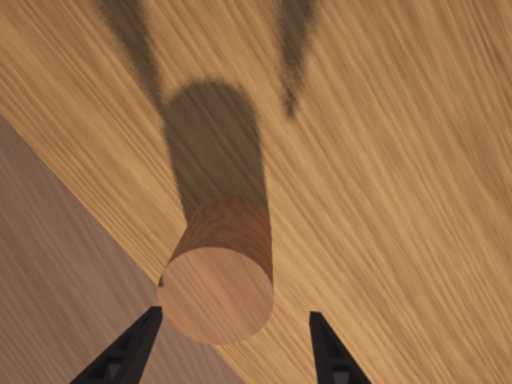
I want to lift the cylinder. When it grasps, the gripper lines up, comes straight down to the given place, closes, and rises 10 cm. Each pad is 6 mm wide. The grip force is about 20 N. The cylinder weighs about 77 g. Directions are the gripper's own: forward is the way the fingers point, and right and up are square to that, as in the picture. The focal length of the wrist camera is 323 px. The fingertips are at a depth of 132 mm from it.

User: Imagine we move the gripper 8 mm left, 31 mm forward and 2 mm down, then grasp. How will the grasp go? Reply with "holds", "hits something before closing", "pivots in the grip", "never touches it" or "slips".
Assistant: holds
